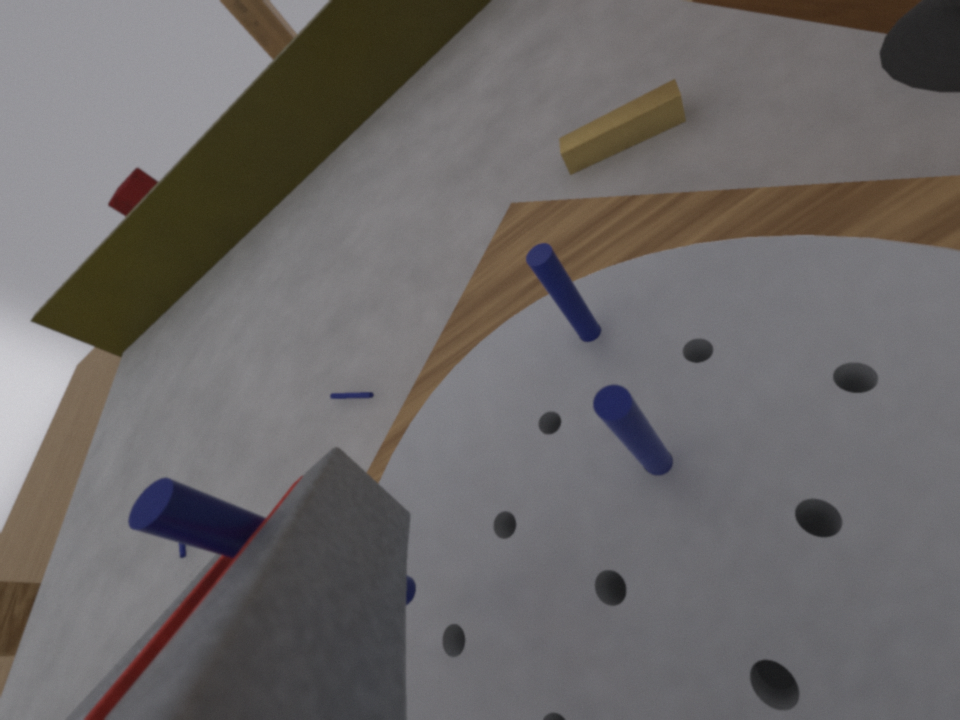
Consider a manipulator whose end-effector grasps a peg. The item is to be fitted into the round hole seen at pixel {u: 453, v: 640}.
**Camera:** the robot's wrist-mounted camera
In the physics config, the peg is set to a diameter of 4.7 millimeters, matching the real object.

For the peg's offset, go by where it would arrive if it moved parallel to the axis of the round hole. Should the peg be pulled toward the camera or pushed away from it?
pulled

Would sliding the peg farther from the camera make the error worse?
Yes

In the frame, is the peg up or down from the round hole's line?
It's up from the line in the frame.

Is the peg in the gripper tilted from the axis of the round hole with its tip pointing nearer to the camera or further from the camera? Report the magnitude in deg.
10° further

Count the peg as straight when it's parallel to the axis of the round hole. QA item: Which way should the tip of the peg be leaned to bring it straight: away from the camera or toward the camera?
The tip should be leaned 10° toward the camera.

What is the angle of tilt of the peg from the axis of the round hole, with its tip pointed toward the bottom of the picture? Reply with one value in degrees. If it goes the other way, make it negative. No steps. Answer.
6

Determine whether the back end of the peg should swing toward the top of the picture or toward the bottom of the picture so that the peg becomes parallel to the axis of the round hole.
Down

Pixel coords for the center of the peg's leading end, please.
(403, 590)

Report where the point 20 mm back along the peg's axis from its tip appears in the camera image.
(330, 565)

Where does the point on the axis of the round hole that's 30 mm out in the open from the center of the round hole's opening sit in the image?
(316, 649)

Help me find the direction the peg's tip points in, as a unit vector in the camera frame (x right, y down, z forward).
[0.36, 0.58, 0.73]

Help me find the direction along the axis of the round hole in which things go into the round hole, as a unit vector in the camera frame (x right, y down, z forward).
[0.52, 0.45, 0.72]

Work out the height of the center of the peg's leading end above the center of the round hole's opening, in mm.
11

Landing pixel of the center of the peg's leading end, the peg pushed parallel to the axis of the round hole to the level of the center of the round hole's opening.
(440, 593)

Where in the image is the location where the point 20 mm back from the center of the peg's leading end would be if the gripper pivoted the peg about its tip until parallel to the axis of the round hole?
(307, 583)
